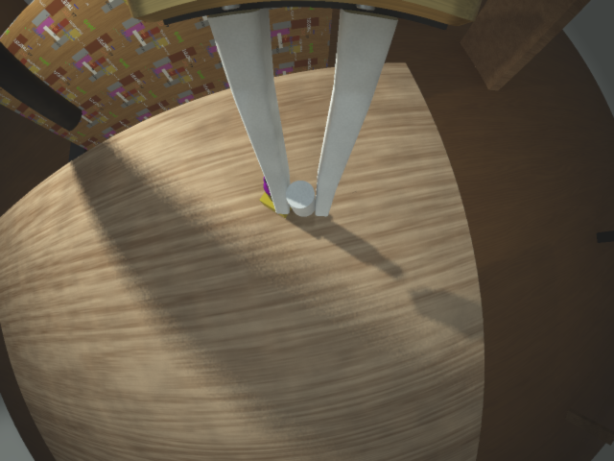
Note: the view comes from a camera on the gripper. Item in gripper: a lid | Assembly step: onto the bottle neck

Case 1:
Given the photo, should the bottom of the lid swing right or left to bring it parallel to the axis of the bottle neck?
left
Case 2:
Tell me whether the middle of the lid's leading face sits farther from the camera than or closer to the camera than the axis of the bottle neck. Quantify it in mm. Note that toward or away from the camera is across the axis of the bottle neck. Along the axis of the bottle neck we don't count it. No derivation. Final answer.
closer, 26.0 mm
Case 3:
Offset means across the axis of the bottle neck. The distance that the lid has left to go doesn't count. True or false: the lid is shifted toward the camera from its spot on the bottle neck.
True
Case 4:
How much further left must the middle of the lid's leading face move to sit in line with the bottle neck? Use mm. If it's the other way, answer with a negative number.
16.4
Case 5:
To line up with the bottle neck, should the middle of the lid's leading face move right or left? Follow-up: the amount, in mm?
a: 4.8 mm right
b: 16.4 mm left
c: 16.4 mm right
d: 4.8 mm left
b
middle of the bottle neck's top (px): [270, 178]
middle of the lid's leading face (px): [303, 205]
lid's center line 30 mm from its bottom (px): [300, 194]
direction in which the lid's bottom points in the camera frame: [0.08, 0.08, 0.99]
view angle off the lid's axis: 13 deg
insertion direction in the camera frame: [0.02, 0.08, 1.00]
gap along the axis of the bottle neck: 0.6 mm
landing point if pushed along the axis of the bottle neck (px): [303, 205]
